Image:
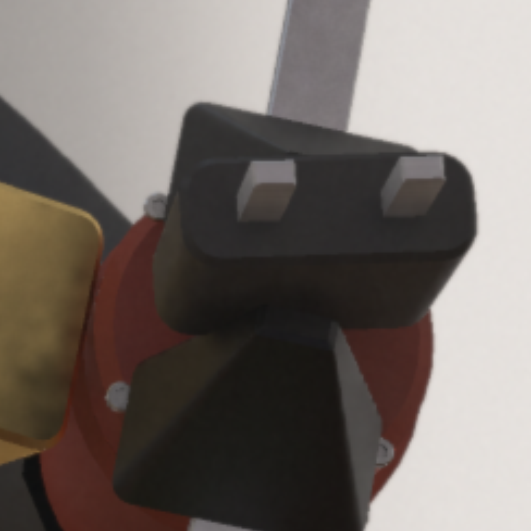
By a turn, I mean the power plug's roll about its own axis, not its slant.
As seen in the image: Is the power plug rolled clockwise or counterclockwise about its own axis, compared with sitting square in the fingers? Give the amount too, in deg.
14° counterclockwise

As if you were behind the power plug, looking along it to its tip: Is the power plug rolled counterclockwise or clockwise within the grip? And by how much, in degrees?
14° clockwise

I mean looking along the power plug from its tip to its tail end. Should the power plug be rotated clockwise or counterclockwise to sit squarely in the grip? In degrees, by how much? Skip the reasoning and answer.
14° clockwise

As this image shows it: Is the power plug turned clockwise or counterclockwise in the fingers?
counterclockwise
